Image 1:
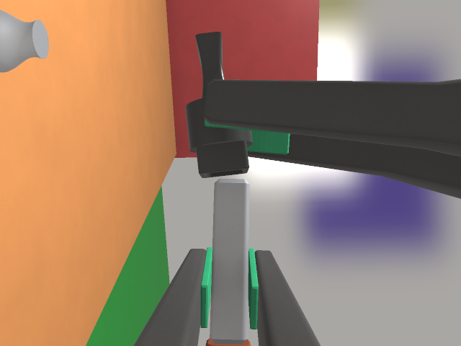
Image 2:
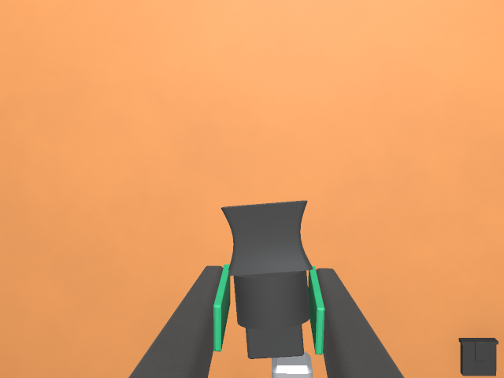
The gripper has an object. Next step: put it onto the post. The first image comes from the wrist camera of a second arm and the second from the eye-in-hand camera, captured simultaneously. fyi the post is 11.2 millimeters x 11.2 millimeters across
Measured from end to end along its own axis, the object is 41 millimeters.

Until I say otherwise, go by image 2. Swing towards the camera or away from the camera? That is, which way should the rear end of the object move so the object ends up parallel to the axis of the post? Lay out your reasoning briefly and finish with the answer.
Leading end at (276, 348)
30 mm back along its center line: (267, 244)
If it were straight, that would be at (274, 246)
The difference has a component of 3.9 px away from the camera
At about 0.94 px/mm, that's 3.9 / 0.94 = 4.1 mm
Its rear end leans asin(4.1 / 30) = 8° that way, so its leading end points towards the camera
Final answer: Towards
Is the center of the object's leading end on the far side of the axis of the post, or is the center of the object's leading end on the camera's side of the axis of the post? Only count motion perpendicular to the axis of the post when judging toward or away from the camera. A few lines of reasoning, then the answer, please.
Image 2: leading end at (276, 348), post at (291, 358)
Image 1: leading end at (224, 173), post at (232, 180)
Let g be the gap along the axis, d the offset away from image 2's camera, and s the offset to the right in image 2
s ≈ -4.4 mm
In image 2 it looks 2.5 mm out along the axis: 0.89 g + 0.46 d + 0.01 s = 2.5
In image 1 it looks -2.5 mm across the axis (right is positive): -1.0 d + 0.02 s = -2.5
Solving: g = 1.6 mm, d = 2.4 mm
Final answer: Far side
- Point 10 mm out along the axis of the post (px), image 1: (232, 150)
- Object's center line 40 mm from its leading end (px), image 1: (210, 52)
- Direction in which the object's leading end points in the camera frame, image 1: [0.11, 0.99, -0.11]
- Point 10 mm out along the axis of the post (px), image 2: (291, 324)
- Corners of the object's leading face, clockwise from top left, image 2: (250, 341), (301, 338), (304, 356), (247, 359)
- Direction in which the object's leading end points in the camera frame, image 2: [0.08, 1.00, 0.01]
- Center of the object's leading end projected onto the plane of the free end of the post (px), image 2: (276, 353)
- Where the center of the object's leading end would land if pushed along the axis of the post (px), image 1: (224, 178)
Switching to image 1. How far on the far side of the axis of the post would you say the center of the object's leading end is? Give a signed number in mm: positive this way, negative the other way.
-4.3
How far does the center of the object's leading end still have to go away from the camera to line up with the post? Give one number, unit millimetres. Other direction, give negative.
4.3
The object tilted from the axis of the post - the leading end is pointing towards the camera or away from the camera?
Away
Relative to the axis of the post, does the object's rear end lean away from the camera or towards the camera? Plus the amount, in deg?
Towards, 4 degrees
